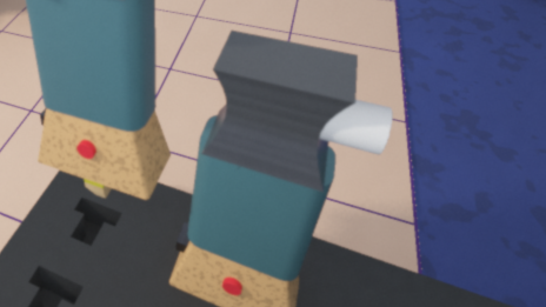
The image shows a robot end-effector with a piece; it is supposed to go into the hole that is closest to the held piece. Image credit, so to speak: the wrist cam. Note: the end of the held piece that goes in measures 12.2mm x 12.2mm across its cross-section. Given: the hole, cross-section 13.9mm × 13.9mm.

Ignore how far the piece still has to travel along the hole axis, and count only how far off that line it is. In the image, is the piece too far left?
No
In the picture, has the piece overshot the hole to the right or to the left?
It has overshot to the right.
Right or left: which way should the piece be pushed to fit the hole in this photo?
It should be pushed to the left.
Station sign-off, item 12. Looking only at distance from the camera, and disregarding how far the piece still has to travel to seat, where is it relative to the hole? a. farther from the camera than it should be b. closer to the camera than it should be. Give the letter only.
b
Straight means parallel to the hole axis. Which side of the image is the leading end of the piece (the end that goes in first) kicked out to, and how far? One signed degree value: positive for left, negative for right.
-2.4°
